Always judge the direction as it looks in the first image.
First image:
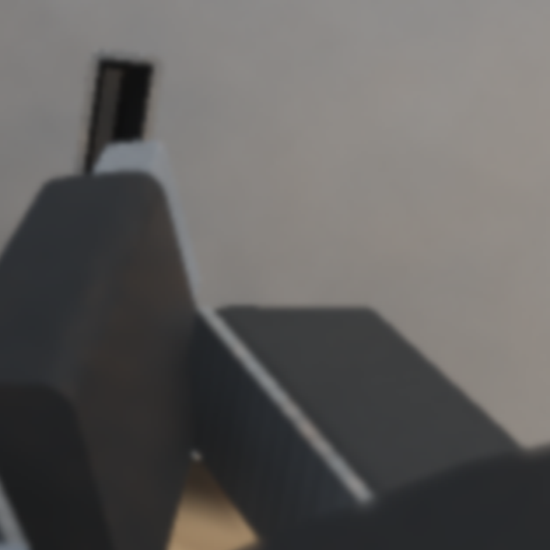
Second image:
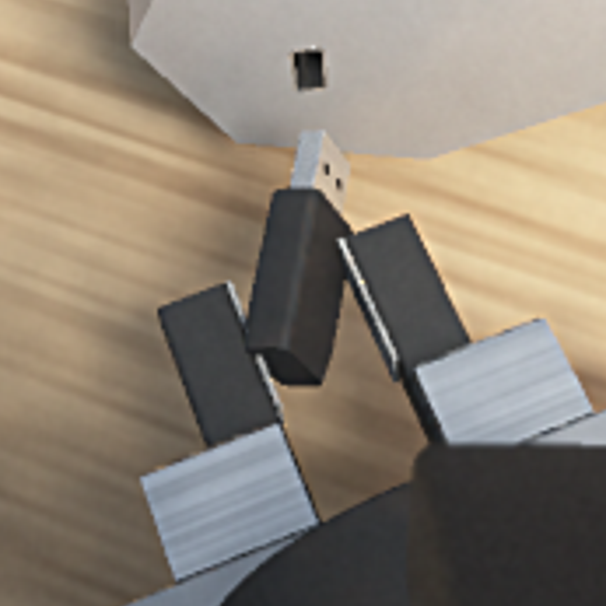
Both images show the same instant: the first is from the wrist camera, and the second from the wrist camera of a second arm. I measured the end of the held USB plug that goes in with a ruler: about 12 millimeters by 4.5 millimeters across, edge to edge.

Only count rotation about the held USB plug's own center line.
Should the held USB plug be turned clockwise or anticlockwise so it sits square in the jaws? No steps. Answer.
clockwise

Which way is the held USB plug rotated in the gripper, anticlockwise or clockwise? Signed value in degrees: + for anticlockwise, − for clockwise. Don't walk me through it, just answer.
22
